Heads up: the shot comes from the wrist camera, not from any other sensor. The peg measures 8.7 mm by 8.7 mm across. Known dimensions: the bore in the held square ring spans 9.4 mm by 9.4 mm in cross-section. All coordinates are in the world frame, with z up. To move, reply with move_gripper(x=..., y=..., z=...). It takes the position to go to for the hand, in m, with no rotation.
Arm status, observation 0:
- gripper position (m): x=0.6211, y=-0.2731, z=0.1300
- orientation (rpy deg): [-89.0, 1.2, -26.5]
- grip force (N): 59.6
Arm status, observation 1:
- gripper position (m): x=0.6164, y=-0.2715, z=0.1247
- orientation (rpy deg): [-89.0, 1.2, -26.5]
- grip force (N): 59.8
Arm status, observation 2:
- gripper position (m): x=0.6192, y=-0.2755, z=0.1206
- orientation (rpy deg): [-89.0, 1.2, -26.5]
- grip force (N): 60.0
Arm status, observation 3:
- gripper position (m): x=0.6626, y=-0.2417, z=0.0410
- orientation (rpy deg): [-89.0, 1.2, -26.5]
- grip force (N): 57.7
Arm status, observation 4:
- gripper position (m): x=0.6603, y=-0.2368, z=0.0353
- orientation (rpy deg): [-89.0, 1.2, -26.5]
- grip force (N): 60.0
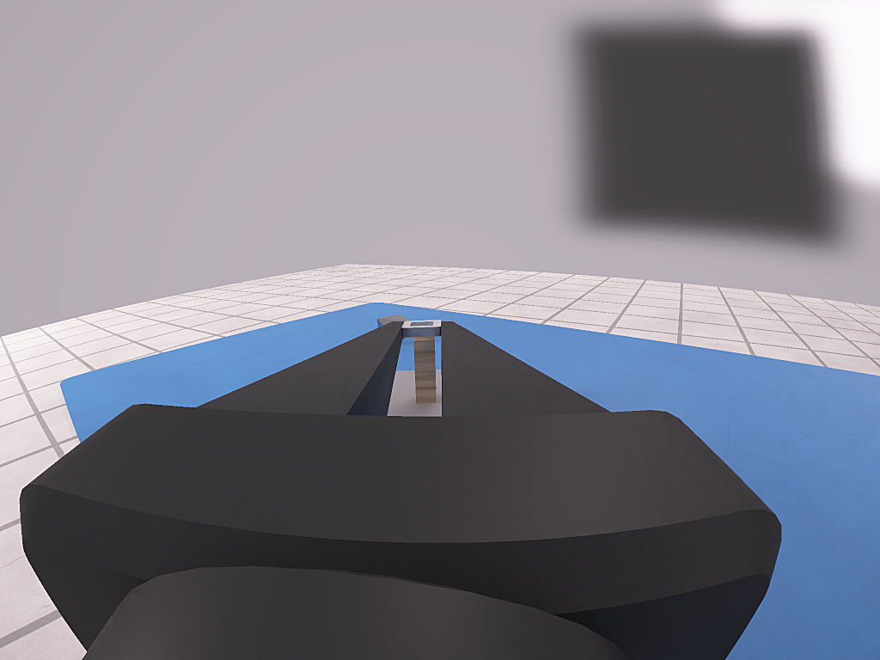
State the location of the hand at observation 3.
x=0.6626, y=-0.2417, z=0.0410

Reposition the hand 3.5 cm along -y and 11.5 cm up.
move_gripper(x=0.6603, y=-0.2718, z=0.1503)
